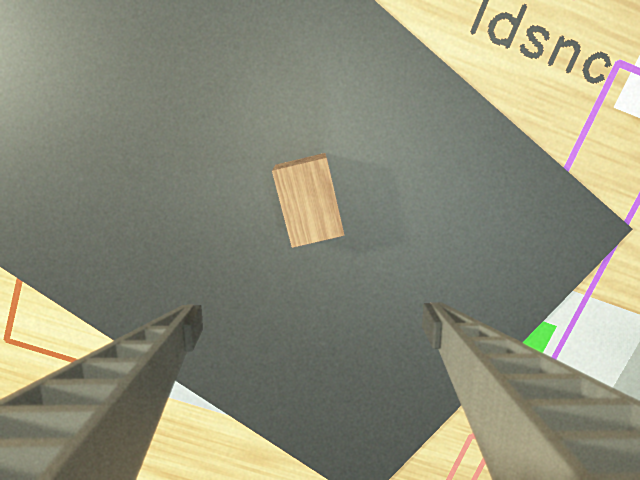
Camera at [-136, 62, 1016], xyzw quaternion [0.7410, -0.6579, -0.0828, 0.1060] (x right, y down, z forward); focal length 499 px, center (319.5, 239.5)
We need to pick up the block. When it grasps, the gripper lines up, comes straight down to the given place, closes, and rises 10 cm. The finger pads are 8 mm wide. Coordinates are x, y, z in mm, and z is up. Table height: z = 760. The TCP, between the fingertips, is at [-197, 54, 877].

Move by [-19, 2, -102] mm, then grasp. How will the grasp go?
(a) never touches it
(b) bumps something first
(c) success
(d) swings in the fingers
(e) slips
a

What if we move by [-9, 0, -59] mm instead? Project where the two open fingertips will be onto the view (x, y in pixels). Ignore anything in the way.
[230, 277] and [388, 276]

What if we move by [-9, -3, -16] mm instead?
[220, 324] and [417, 322]
